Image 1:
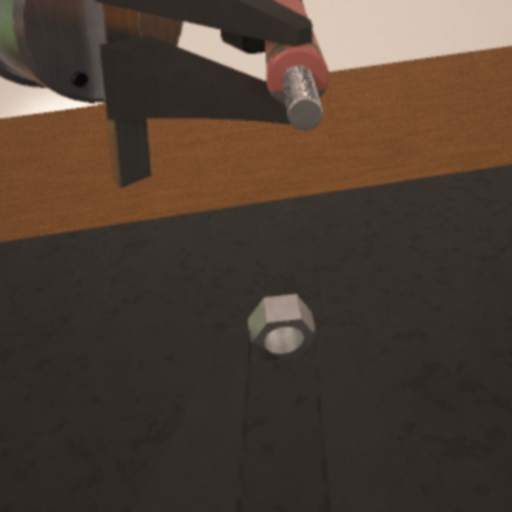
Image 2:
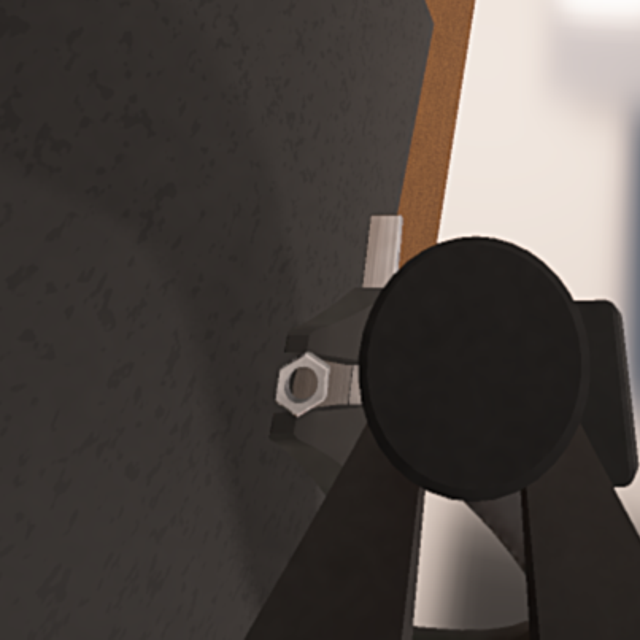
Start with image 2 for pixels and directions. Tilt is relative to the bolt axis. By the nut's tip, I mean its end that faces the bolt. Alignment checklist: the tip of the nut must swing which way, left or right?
left

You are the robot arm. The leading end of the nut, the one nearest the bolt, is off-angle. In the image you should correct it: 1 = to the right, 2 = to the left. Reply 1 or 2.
2

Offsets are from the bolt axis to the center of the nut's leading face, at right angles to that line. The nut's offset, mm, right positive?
-34.9 mm

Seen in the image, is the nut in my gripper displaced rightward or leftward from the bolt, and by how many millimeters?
Leftward, 34.9 mm

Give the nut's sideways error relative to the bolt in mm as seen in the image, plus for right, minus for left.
-34.9 mm

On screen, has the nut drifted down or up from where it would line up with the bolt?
Down

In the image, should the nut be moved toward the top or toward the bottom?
Top

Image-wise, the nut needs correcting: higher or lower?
Higher

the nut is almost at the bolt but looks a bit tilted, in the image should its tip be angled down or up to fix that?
its tip should be angled up.

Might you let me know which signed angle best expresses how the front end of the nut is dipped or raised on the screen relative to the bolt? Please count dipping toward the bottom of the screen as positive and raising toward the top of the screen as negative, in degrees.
+6°

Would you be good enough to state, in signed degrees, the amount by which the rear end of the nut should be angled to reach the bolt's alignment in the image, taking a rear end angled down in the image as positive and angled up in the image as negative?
+6°
